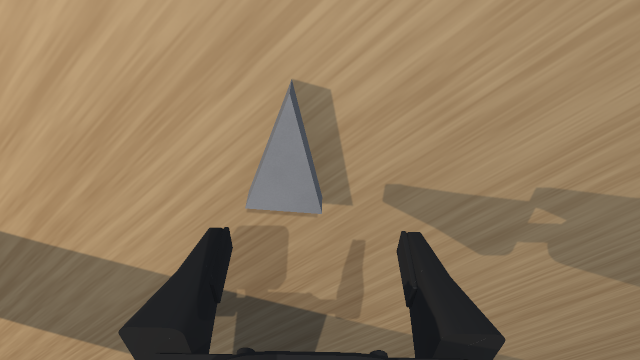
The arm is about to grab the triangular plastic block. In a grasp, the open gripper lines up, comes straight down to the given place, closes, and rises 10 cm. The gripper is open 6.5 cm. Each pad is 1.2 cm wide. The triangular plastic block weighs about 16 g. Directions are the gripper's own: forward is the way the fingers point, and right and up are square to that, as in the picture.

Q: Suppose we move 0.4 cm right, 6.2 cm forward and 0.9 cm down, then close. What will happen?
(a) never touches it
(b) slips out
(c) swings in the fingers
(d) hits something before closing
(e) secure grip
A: d

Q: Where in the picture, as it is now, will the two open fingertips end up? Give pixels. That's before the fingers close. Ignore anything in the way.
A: [262, 158] and [386, 161]

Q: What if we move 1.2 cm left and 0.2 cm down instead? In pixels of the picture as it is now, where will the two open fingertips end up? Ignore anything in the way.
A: [200, 239] and [367, 242]

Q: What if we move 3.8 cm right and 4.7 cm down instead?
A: [326, 306] and [464, 309]

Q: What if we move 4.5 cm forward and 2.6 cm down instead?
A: [253, 204] and [378, 207]
